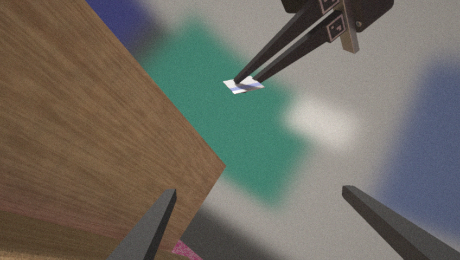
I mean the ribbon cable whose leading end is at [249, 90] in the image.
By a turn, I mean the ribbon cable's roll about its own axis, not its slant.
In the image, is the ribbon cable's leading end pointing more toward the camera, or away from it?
toward
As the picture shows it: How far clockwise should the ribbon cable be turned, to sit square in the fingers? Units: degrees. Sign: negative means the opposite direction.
-30.2
